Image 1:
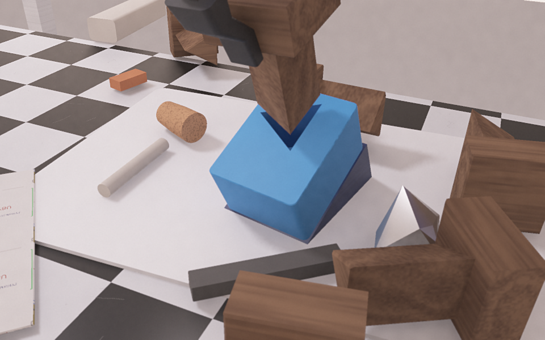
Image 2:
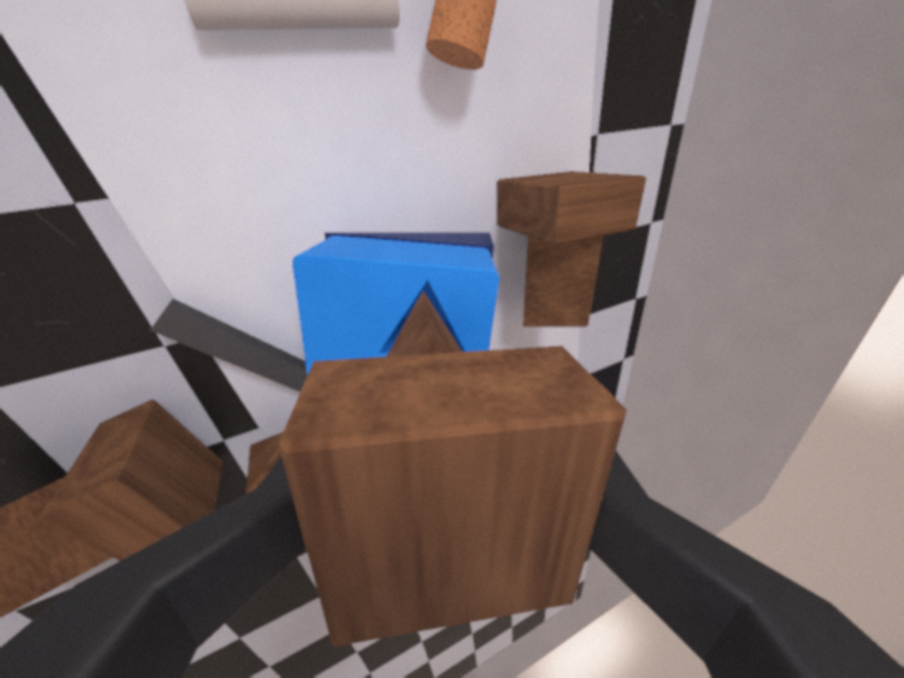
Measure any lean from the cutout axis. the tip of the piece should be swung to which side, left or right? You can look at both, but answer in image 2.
right

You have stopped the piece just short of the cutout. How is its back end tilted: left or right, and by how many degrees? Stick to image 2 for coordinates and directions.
Right, 9°

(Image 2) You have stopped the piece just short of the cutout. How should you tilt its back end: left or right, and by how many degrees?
Left, 9°

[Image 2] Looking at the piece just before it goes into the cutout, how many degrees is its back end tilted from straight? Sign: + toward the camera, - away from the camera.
+3°

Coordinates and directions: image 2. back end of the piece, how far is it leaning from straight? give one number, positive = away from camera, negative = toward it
-3°

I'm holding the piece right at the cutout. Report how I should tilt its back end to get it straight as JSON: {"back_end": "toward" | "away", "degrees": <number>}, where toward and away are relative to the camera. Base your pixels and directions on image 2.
{"back_end": "away", "degrees": 3}

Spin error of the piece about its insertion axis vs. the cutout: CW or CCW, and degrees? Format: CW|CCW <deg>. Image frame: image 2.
CCW 4

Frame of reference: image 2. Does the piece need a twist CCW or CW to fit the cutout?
It needs a 4° twist CW.
